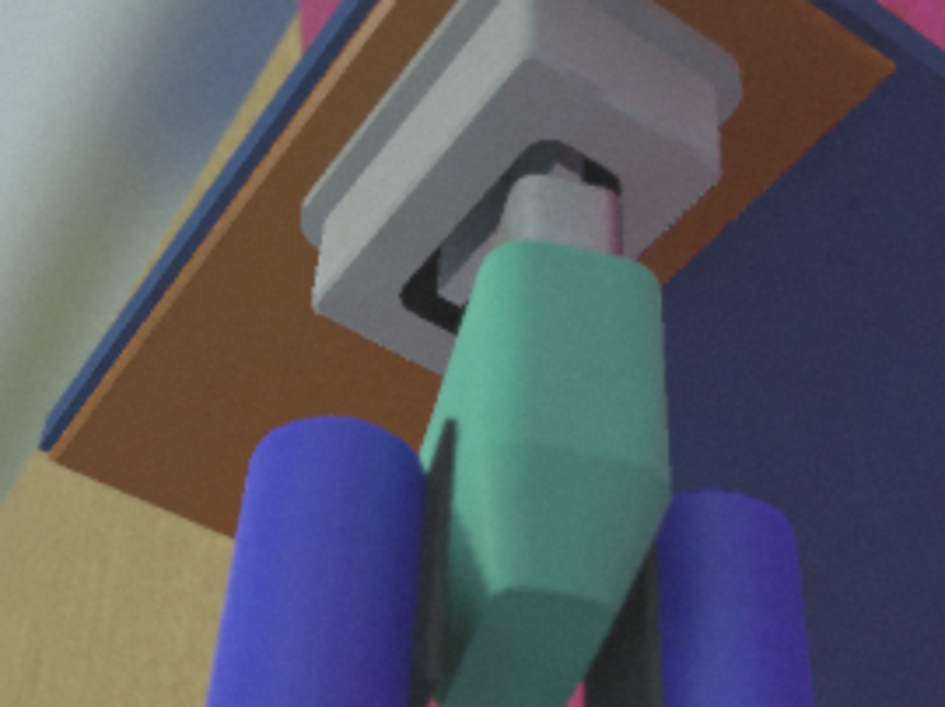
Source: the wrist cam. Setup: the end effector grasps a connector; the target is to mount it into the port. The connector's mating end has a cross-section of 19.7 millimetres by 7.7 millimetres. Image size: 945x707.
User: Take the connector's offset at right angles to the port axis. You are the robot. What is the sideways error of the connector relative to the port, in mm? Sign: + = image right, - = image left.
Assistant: +2 mm
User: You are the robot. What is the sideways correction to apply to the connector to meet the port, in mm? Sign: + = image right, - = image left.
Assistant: -2 mm
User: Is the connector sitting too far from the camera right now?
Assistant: No
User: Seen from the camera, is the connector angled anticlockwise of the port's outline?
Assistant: Yes
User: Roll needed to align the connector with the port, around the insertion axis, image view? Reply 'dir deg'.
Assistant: cw 21.0
